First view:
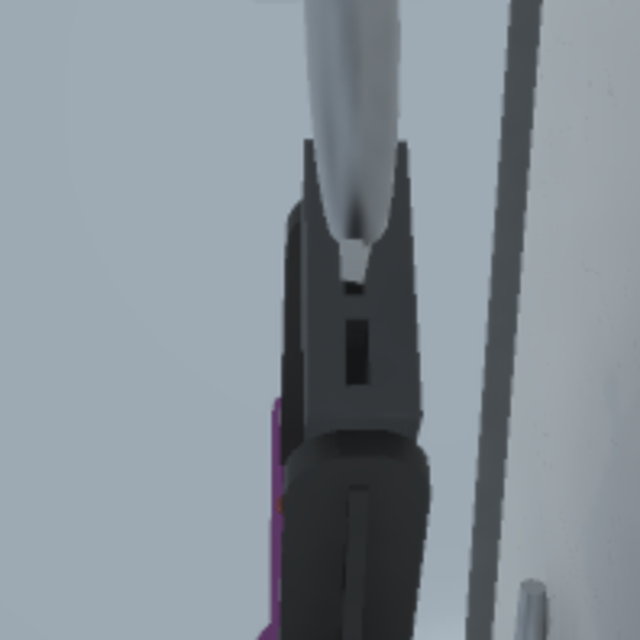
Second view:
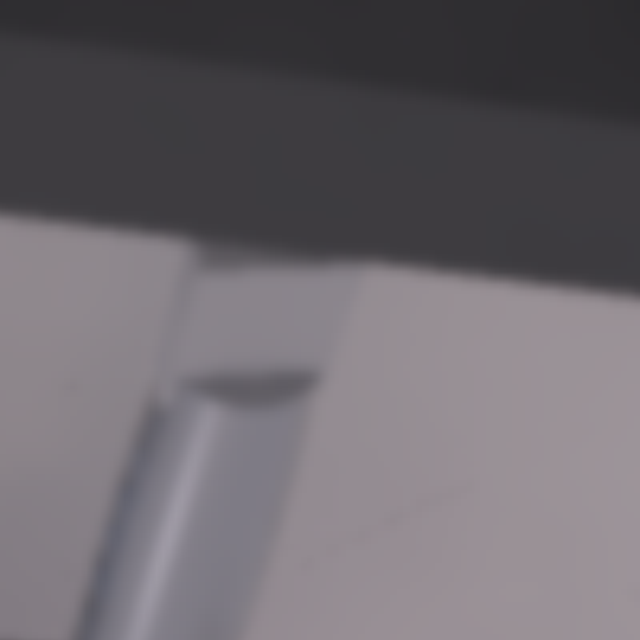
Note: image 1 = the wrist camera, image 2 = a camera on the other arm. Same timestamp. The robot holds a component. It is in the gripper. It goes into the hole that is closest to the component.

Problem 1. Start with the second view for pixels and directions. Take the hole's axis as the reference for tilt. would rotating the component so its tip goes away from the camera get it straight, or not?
no
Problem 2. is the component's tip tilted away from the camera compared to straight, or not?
yes
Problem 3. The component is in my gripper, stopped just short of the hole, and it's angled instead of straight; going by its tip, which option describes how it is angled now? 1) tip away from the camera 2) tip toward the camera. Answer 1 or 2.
1
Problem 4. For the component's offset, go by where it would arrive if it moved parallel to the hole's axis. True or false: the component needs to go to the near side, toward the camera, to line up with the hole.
False
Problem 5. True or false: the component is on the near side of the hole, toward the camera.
True
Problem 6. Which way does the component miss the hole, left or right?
left
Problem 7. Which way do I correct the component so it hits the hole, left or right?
right
